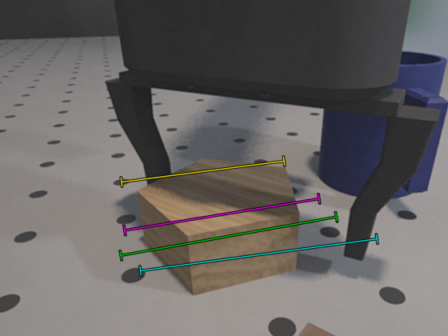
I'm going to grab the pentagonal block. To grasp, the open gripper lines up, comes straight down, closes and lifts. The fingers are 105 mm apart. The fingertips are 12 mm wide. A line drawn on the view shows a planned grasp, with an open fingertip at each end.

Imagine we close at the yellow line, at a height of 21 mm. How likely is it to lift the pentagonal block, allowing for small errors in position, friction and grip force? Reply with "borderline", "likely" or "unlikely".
unlikely
